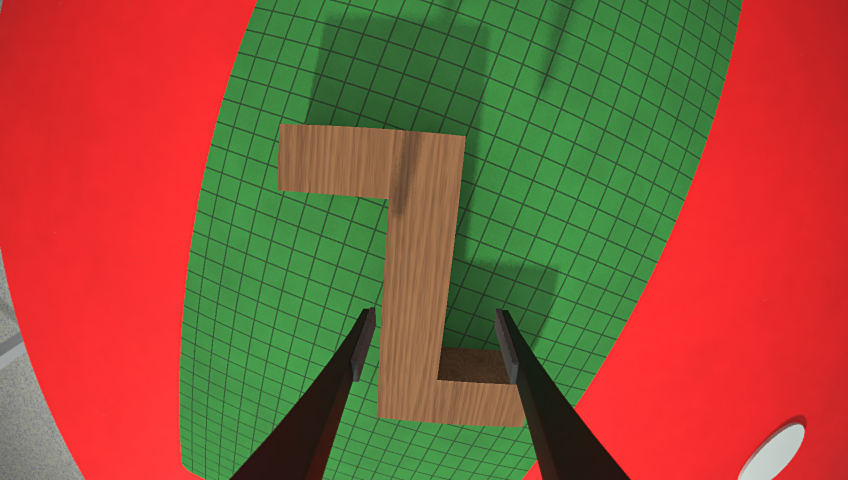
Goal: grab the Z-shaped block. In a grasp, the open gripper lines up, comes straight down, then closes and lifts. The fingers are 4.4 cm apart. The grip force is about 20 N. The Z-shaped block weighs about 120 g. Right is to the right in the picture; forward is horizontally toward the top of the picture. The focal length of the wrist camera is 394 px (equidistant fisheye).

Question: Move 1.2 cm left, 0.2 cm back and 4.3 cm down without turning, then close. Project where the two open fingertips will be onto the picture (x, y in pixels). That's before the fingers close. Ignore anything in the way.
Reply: [365, 278] and [458, 280]

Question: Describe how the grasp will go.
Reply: It's held firmly, and lifts cleanly.

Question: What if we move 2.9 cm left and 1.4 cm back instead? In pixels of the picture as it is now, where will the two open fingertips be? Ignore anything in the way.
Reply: [306, 344] and [417, 349]

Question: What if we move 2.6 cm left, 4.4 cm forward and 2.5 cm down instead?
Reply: [319, 187] and [427, 187]
